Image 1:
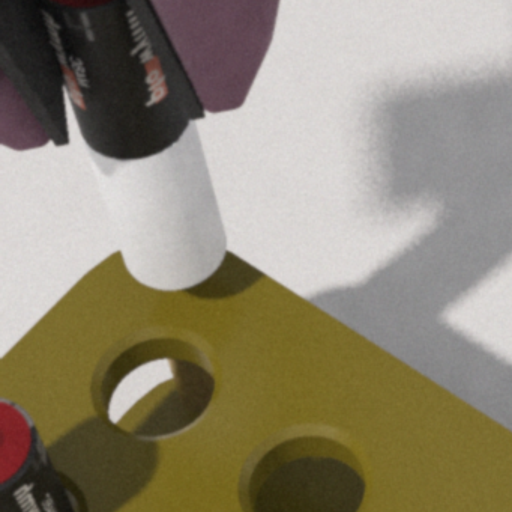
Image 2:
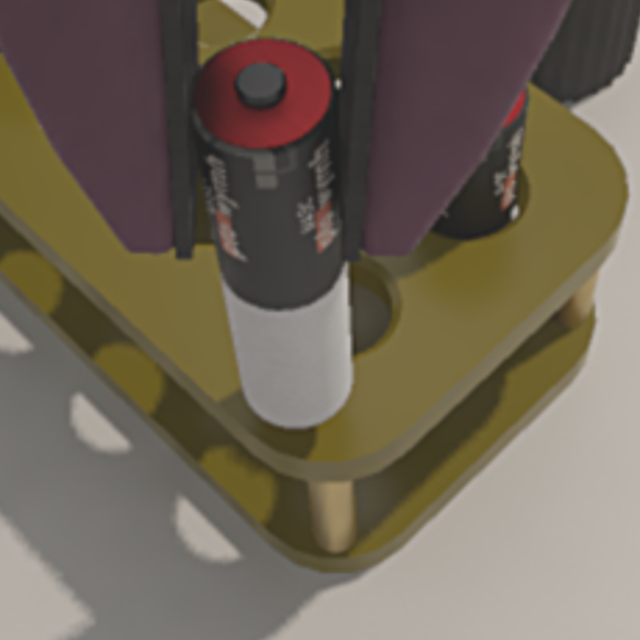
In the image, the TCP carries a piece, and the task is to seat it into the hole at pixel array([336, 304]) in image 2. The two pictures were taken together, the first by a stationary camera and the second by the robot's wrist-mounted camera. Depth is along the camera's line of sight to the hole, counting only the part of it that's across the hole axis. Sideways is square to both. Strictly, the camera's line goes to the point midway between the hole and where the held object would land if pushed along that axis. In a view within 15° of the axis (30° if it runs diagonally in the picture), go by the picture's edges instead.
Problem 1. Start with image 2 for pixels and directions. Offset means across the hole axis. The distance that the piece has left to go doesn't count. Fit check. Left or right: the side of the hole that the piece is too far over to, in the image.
Left
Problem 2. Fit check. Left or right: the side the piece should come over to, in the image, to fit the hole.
Right
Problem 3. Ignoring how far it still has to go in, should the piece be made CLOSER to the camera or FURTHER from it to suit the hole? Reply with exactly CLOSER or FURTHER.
FURTHER
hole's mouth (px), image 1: x=156, y=382
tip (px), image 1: x=175, y=248
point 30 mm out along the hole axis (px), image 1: x=97, y=214
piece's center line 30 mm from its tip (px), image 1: x=119, y=65
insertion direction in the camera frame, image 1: [0.01, 0.55, 0.83]
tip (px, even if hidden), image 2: x=297, y=379
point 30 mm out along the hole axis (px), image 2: x=325, y=130
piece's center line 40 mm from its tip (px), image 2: x=265, y=127
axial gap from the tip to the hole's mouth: 6 mm
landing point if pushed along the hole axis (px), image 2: x=300, y=407
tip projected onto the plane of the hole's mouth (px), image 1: x=185, y=281
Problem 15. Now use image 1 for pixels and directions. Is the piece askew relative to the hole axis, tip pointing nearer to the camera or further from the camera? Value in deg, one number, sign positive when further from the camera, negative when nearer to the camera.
0
